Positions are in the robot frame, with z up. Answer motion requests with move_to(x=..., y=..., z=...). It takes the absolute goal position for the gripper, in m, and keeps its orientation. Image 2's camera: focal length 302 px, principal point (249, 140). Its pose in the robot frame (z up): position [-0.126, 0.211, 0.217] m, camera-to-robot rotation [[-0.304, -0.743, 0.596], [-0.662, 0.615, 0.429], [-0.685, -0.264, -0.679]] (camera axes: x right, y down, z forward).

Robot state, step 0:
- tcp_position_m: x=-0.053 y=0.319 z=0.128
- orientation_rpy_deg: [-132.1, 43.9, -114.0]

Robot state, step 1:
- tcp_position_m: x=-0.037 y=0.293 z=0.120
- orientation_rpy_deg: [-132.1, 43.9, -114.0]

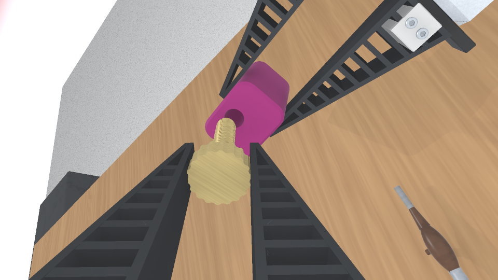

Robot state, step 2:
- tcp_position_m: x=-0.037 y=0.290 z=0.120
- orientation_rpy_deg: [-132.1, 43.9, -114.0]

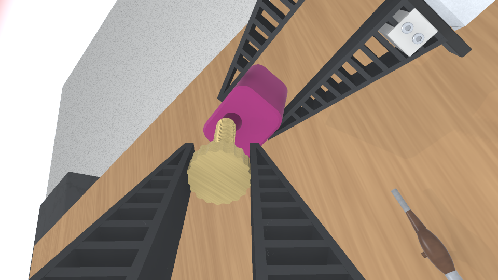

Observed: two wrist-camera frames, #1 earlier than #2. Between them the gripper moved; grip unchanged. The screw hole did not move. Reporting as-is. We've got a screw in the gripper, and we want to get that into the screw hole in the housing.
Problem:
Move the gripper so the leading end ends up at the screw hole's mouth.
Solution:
move_to(x=-0.035, y=0.287, z=0.117)

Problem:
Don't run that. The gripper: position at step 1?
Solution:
x=-0.037 y=0.293 z=0.120

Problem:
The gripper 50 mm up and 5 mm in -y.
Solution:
move_to(x=-0.037, y=0.285, z=0.170)

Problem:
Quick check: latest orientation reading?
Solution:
[-132.1, 43.9, -114.0]
